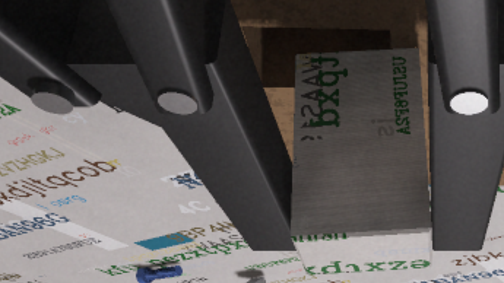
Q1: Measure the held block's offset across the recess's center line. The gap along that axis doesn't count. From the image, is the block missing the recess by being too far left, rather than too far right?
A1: No
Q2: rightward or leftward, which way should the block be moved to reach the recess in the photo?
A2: leftward
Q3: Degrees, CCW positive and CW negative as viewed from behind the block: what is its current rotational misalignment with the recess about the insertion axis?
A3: 2.2°
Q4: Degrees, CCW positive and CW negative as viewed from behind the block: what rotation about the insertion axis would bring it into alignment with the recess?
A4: -2.2°
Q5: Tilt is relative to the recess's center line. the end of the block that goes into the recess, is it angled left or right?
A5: left
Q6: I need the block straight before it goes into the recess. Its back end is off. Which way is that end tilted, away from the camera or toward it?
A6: Toward the camera.
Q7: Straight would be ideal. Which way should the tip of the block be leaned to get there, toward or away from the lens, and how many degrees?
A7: Toward the lens, 4.8°
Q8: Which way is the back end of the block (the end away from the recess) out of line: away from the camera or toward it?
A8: Toward it
